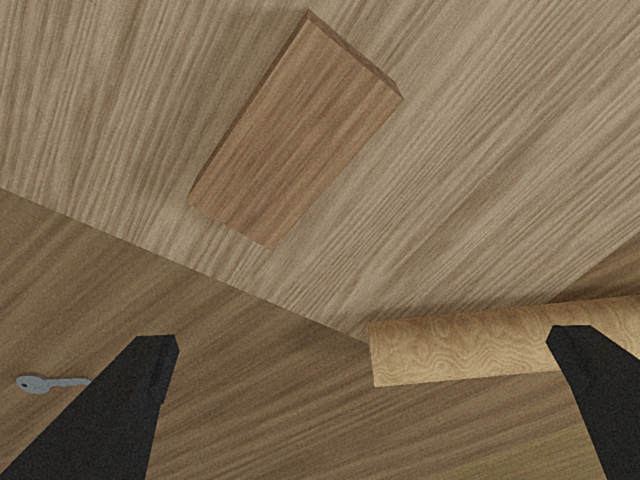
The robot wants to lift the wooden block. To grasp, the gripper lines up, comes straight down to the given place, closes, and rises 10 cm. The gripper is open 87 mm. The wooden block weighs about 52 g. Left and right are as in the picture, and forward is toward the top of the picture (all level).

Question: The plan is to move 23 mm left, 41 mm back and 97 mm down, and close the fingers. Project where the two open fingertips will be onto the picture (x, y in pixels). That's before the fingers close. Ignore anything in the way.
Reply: (197, 238) and (381, 234)

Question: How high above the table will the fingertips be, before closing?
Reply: 14 mm

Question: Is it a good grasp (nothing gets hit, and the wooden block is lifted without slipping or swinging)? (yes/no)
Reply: no

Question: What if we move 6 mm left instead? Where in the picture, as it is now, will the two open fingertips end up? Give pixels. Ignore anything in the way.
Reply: (149, 342) and (520, 333)

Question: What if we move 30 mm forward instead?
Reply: (146, 236) and (597, 226)
